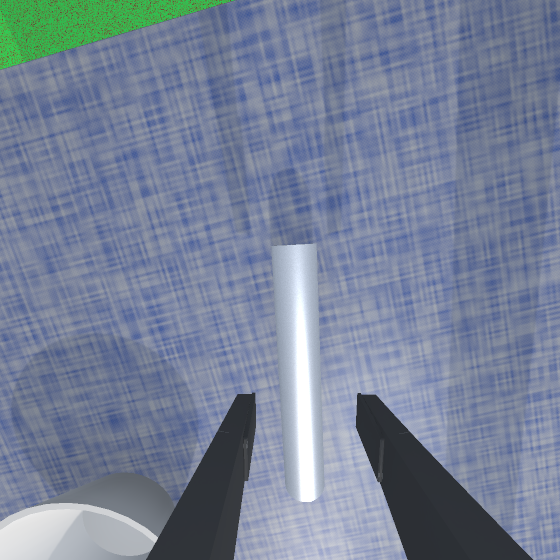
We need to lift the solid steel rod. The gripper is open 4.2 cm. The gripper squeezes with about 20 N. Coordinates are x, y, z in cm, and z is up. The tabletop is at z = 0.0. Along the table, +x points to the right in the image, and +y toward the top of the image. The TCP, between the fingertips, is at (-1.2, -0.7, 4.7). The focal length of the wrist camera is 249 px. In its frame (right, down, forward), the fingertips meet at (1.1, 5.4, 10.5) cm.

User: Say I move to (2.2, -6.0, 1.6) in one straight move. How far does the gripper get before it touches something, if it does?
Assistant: About 5.4 cm
